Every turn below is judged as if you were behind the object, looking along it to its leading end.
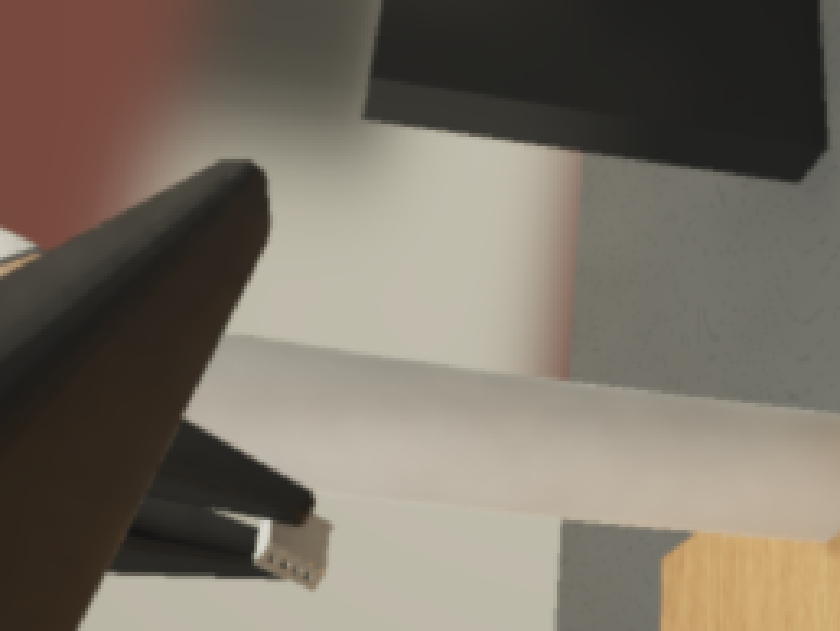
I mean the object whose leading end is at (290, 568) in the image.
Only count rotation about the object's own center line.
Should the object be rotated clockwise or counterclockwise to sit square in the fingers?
Clockwise
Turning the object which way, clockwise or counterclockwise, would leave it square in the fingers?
Clockwise
